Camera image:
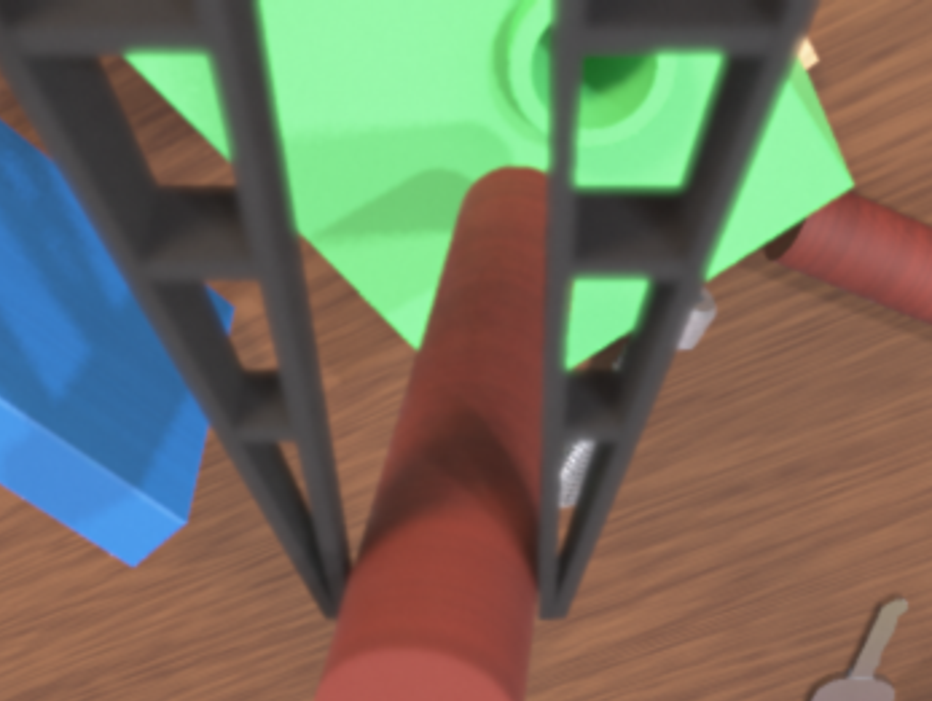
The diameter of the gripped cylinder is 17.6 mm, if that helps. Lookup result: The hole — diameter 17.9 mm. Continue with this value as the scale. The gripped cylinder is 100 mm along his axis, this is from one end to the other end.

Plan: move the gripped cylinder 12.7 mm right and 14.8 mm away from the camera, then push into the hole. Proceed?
No. That move goes the wrong way. Swing the gripped cylinder's rear end 6° right and 6° away from the camera, pivoting on its tip. Shift the gripped cylinder 12.7 mm right and 14.8 mm towards the camera. Then guide it straight in.
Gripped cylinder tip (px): (519, 225)
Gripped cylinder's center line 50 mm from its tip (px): (480, 412)
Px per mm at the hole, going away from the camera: 7.1
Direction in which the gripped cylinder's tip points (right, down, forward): [0.09, -0.66, 0.75]
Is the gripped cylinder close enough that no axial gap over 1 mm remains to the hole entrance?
No
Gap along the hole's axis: 13.9 mm
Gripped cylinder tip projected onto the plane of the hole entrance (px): (516, 178)
